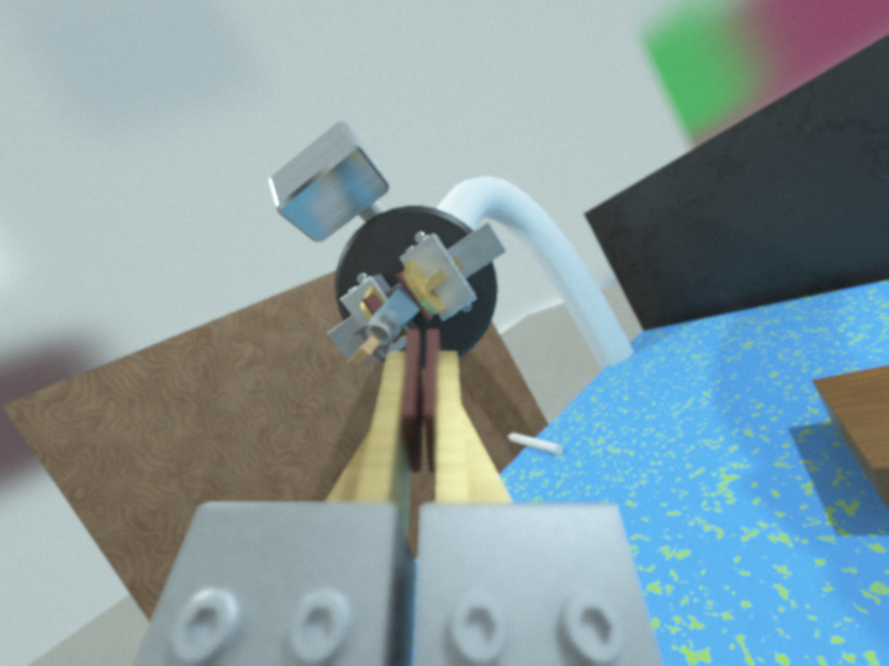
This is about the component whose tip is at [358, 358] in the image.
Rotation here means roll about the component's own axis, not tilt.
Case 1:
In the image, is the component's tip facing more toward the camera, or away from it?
Toward
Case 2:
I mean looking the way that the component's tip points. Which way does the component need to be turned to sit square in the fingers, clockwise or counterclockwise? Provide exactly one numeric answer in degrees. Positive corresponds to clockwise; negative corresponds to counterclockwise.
-12.0
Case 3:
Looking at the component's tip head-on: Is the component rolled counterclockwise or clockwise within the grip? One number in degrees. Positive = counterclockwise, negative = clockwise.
+12.0
